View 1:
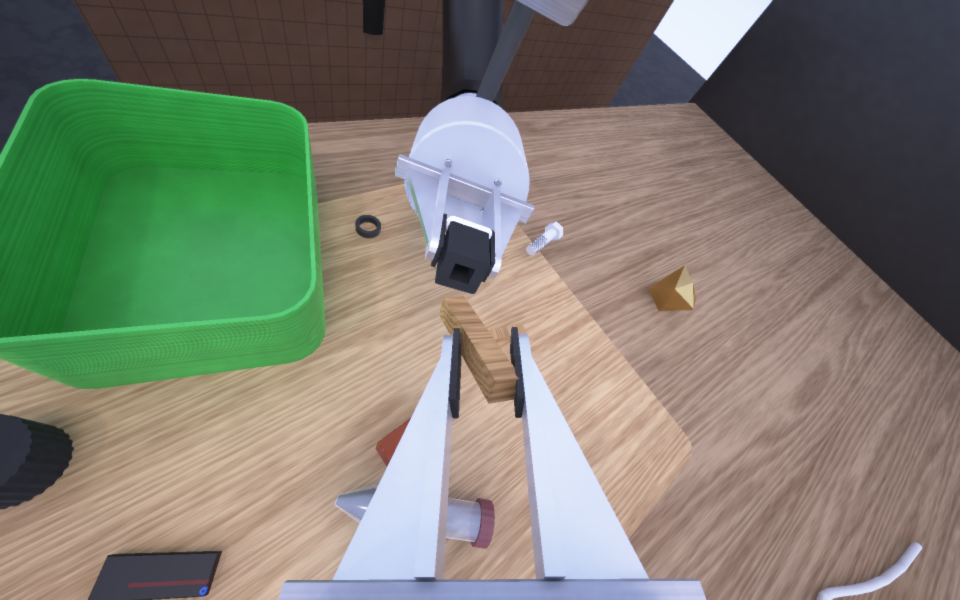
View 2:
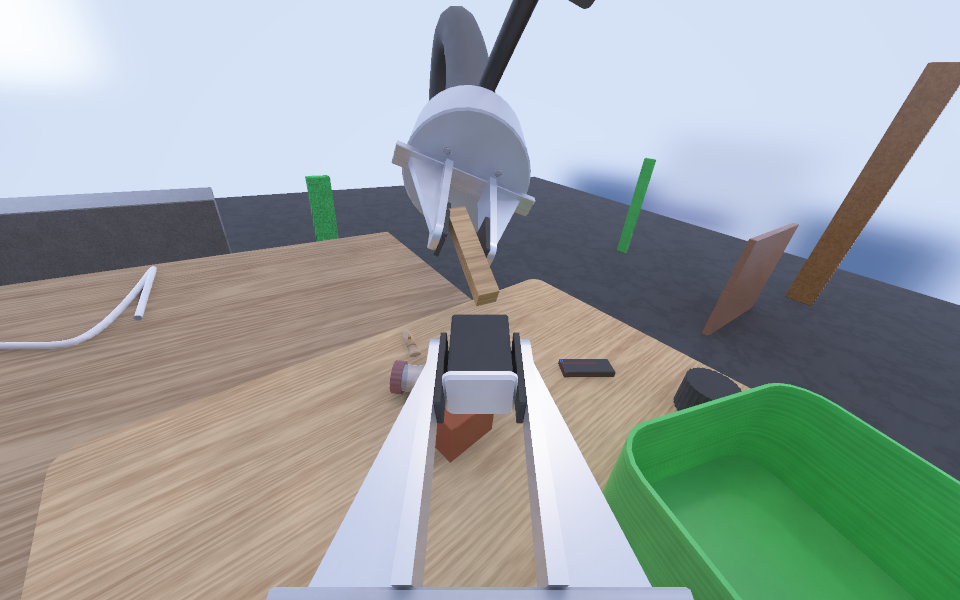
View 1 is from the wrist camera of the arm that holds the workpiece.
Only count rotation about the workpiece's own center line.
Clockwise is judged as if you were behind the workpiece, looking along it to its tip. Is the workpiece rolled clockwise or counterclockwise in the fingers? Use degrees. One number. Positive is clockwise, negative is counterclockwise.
+17

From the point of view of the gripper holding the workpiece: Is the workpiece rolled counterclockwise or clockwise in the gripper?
clockwise

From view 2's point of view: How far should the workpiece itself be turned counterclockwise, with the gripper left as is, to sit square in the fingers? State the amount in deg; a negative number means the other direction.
-17

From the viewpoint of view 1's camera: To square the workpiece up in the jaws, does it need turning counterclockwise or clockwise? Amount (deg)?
counterclockwise, 17°

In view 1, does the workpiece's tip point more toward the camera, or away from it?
away
